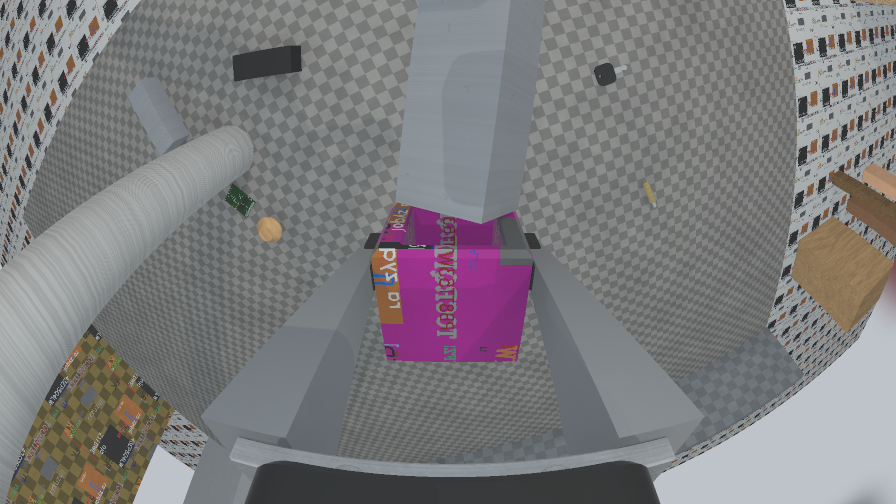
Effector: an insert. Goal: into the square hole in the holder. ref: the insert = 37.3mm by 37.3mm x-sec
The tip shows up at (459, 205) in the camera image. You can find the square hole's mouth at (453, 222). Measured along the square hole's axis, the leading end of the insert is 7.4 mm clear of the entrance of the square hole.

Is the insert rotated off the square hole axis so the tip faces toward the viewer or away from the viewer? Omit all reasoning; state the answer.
toward
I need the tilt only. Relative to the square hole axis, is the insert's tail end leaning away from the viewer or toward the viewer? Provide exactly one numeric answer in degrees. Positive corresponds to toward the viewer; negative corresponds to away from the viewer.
-10
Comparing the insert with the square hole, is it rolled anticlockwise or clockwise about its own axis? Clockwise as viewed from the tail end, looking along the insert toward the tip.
clockwise
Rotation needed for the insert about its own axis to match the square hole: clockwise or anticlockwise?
anticlockwise
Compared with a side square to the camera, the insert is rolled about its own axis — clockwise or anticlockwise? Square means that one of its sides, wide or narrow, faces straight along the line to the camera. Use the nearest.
clockwise
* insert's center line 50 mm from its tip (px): (475, 83)
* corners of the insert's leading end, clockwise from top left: (395, 201), (444, 192), (517, 209), (481, 223)
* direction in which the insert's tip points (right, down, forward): [-0.12, 0.95, 0.29]
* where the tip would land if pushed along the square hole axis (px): (459, 222)
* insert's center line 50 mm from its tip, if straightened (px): (460, 80)
